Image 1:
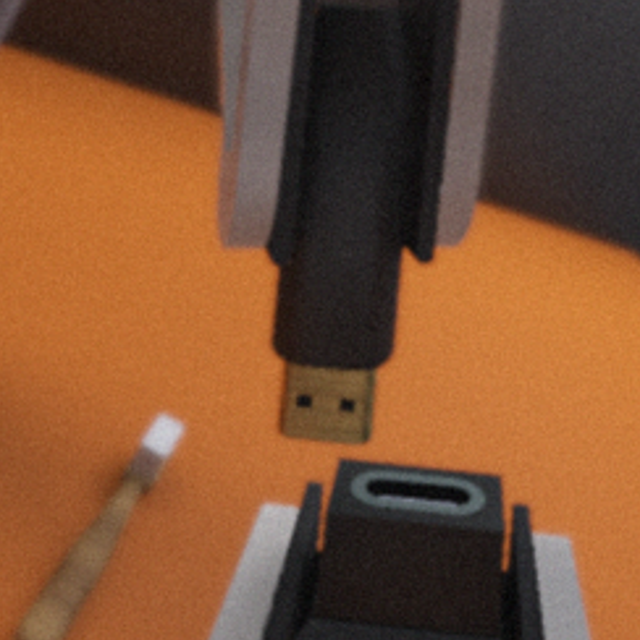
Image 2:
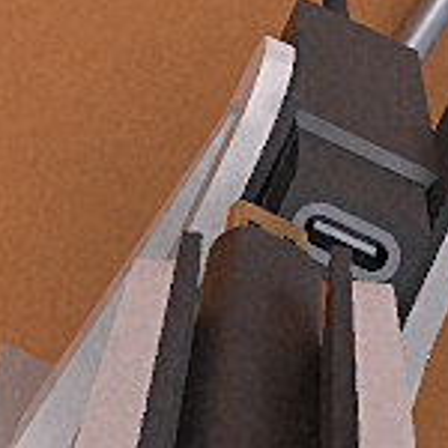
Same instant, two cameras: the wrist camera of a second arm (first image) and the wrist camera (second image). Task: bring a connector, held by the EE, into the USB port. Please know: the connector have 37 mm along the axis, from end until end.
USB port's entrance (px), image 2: [345, 242]
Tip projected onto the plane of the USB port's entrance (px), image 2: [270, 203]
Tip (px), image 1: [324, 436]
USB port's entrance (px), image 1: [418, 492]
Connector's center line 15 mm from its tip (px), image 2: [258, 331]
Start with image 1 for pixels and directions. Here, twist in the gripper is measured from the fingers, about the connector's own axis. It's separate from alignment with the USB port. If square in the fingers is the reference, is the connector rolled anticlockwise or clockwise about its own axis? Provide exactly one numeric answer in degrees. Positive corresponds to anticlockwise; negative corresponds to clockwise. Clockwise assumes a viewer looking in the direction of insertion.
-20
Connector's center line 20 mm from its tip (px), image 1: [346, 200]
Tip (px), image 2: [268, 224]
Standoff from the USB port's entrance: 3.6 mm
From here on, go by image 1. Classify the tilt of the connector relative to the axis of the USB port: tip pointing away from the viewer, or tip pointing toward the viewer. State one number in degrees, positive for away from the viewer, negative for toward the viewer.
0
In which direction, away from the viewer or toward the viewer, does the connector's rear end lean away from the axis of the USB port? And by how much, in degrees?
0°
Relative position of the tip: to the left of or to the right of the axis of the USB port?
Left
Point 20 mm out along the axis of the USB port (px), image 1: [439, 253]
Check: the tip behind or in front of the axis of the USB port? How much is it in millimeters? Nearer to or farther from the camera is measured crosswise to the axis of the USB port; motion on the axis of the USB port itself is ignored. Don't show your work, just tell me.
0.8 mm behind
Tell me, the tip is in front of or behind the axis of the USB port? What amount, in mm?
0.8 mm behind
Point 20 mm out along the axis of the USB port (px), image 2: [349, 392]
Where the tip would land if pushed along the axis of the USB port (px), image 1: [319, 479]
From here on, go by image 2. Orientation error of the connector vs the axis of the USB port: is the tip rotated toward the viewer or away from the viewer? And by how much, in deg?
0°
